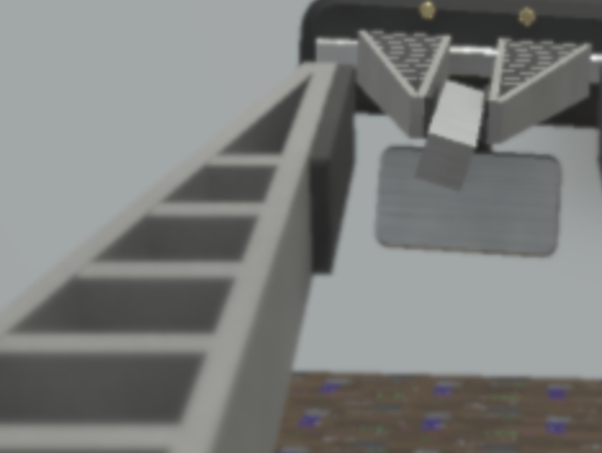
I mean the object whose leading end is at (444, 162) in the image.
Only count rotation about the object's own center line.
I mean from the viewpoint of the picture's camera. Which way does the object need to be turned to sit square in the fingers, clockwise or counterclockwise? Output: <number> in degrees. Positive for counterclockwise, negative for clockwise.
14
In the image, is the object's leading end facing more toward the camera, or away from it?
toward
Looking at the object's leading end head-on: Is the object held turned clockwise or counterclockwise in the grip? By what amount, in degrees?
14 degrees clockwise
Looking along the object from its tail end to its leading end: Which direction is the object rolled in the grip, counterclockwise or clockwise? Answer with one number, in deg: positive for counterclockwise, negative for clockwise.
14
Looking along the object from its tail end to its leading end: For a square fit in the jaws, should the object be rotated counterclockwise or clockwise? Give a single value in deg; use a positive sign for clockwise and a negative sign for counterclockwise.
14
